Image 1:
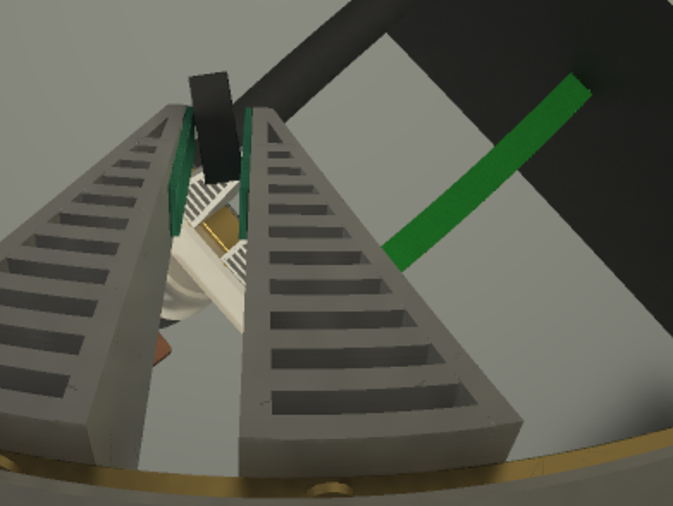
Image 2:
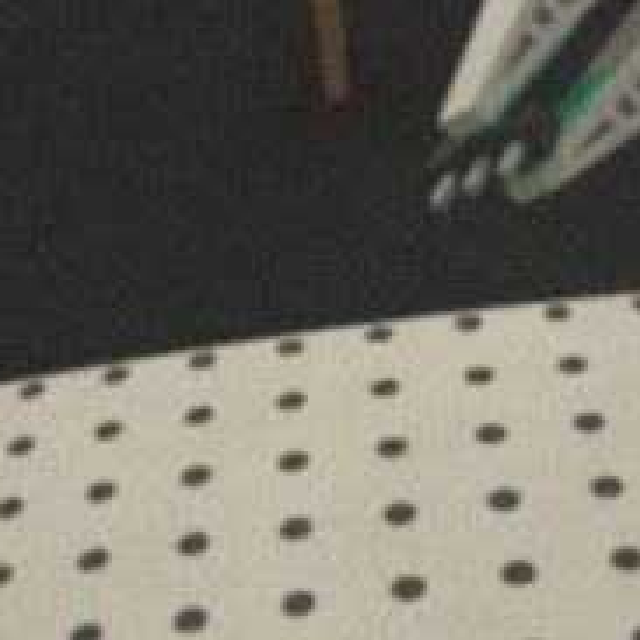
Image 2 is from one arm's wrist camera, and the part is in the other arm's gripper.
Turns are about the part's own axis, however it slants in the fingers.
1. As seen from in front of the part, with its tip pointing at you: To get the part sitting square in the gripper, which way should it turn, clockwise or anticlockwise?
Anticlockwise
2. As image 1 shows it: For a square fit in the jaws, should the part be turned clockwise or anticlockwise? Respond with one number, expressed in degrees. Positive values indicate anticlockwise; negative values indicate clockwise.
-11
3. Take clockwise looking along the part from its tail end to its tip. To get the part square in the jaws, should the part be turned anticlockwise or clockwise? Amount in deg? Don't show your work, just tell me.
Clockwise, 11 deg
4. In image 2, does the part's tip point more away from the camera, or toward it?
Toward
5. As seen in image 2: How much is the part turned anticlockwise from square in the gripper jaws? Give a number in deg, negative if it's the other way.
-11
